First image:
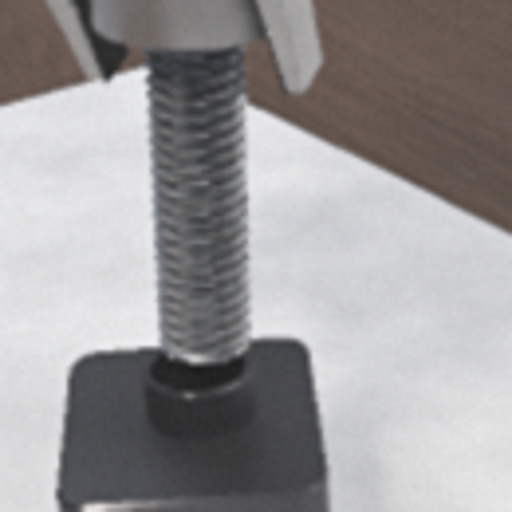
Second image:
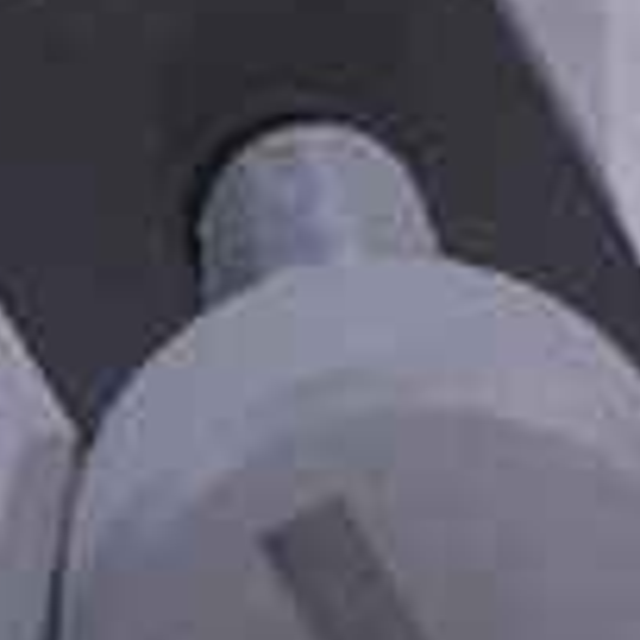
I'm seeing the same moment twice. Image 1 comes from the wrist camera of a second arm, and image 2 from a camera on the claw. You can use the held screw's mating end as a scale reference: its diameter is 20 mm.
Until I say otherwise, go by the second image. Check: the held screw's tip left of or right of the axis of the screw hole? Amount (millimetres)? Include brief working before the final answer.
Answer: Leading end at (313, 229), screw hole at (294, 225)
Gap along the axis ≈ 5.7 mm
Pushed straight in, it lands at (313, 211)
Its miss has a component of 18.2 px right
Scale that way ≈ 11.16 px/mm
Offset = 18.2 / 11.16 = 1.6 mm
Final answer: right, 1.6 mm
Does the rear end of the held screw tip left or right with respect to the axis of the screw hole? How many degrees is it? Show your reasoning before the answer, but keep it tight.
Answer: Leading end at (313, 229)
50 mm back along its center line: (357, 437)
If it were straight, that would be at (311, 440)
The difference has a component of 46.0 px right
At about 14.75 px/mm, that's 46.0 / 14.75 = 3.1 mm
Its rear end leans asin(3.1 / 50) = 4° that way, so its leading end points left
Final answer: right, 4 degrees
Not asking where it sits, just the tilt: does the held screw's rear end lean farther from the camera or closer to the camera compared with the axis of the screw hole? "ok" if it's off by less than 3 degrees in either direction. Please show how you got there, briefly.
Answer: Leading end at (313, 229)
50 mm back along its center line: (357, 437)
If it were straight, that would be at (311, 440)
The difference has a component of 2.8 px closer to the camera
At about 14.05 px/mm, that's 2.8 / 14.05 = 0.2 mm
Its rear end leans asin(0.2 / 50) = 0° that way
Final answer: ok
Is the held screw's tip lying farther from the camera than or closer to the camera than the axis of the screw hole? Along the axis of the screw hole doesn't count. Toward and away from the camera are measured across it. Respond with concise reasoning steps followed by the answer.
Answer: The second image: leading end at (313, 229), screw hole at (294, 225)
The first image: leading end at (204, 341), screw hole at (197, 366)
Let g be the gap along the axis, d the offset away from the second image's camera, and s the offset to the right in the second image
s ≈ 1.6 mm
In the second image it looks 0.3 mm out along the axis: 0.28 g + 0.96 d - 0.01 s = 0.3
In the first image it looks 5.1 mm out along the axis: 0.88 g - 0.41 d - 0.25 s = 5.1
Solving: g = 5.6 mm, d = -1.3 mm
Final answer: closer
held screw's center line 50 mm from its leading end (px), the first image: (197, 118)
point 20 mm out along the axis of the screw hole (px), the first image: (189, 281)
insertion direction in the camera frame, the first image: [0.15, 0.86, 0.48]
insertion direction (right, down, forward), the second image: [-0.03, -0.22, 0.98]
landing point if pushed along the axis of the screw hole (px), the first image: (207, 365)
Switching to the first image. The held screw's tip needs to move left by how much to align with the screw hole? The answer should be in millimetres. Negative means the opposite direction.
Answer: 2.1
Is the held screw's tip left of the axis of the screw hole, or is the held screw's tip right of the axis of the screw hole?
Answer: right
